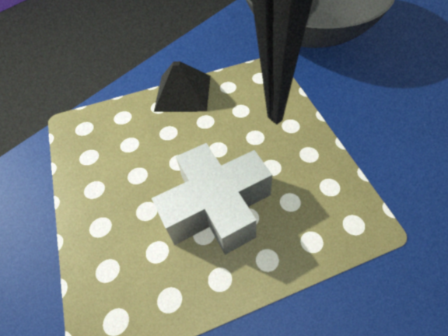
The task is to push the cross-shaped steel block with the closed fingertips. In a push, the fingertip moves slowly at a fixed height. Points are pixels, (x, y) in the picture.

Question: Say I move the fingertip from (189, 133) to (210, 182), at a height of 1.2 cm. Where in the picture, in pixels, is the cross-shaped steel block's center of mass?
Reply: (215, 196)

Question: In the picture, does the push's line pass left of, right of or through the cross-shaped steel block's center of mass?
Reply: Through it

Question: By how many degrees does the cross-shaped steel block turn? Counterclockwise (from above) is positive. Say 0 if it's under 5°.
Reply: 0
